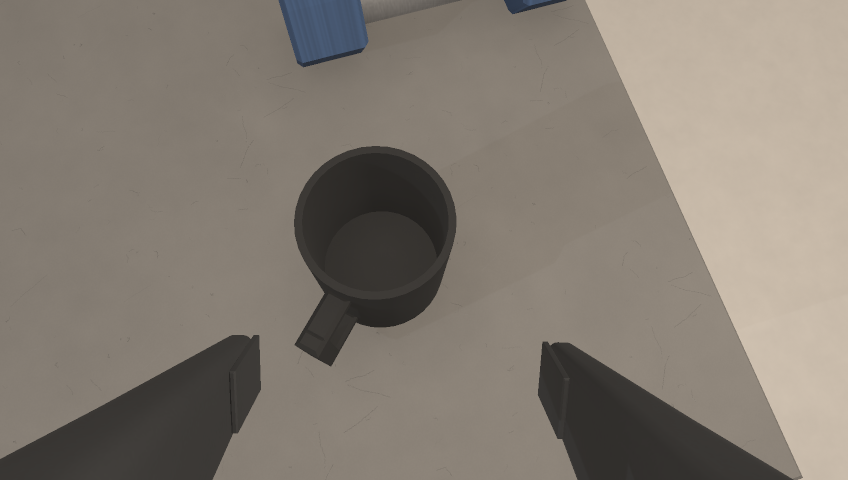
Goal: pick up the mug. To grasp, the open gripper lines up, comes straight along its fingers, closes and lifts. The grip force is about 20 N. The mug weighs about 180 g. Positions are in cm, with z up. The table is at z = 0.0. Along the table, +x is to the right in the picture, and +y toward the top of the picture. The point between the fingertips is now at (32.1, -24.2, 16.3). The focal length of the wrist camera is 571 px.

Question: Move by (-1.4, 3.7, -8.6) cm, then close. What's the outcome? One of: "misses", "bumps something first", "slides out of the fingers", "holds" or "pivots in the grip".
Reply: slides out of the fingers

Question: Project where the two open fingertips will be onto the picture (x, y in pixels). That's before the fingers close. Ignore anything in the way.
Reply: (282, 291) and (457, 296)
